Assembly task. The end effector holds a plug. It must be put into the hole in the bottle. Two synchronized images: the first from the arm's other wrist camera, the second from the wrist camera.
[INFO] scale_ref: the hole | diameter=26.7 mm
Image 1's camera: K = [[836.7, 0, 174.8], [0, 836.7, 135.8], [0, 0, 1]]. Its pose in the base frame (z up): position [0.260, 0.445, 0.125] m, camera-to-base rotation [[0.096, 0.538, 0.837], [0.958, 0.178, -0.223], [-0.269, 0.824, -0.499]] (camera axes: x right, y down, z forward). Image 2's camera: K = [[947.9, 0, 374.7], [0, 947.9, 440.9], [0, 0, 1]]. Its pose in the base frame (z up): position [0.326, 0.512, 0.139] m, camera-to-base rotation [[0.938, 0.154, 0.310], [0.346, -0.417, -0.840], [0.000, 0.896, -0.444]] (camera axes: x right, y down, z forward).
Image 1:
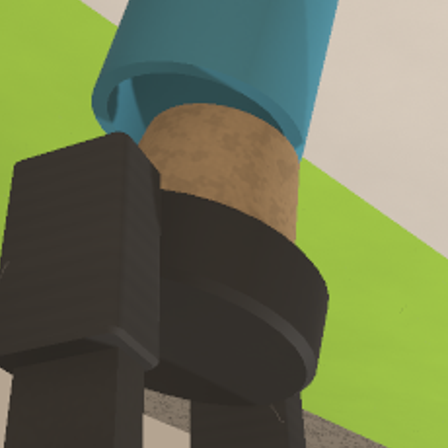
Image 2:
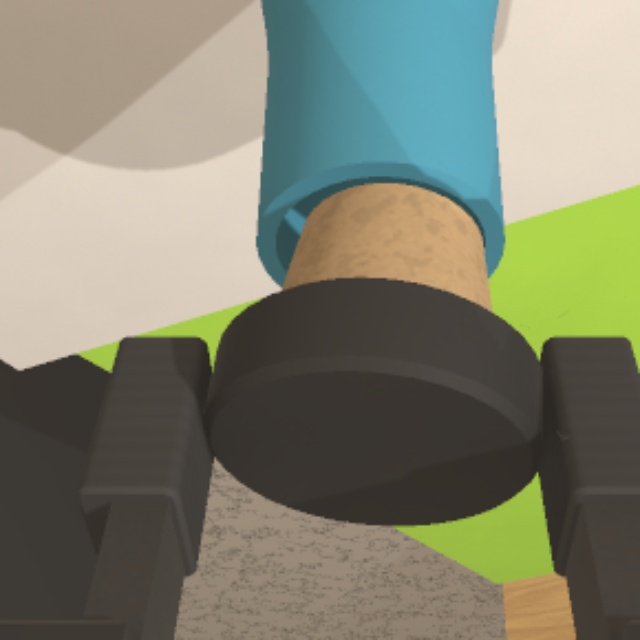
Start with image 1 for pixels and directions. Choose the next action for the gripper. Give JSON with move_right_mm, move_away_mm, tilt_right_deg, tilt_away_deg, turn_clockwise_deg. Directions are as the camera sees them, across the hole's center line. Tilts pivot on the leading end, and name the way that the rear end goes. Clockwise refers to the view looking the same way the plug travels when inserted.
{"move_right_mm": -4.6, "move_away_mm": 1.3, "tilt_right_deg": 1, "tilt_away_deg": 6, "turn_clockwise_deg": 0}
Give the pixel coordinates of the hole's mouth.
[195, 130]
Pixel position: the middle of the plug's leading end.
[221, 155]
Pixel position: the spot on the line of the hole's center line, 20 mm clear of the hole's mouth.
[156, 254]
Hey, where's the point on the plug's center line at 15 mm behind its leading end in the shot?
[194, 245]
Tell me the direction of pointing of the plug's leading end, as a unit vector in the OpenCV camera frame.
[0.27, -0.77, 0.58]
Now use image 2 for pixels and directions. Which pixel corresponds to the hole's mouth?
[380, 249]
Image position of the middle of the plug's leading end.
[392, 249]
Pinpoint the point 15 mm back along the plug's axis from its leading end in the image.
[381, 351]
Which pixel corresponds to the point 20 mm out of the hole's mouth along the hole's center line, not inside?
[380, 385]
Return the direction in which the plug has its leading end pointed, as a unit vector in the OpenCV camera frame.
[0.09, -0.87, 0.48]
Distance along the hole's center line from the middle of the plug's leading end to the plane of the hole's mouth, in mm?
3.6 mm
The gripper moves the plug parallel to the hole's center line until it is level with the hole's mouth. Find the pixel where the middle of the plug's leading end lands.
[392, 225]
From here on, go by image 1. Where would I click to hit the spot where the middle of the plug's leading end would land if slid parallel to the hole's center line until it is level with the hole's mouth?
[227, 135]
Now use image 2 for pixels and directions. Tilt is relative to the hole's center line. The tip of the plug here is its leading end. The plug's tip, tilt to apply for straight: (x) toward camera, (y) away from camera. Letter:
x
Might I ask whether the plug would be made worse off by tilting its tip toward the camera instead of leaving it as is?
No
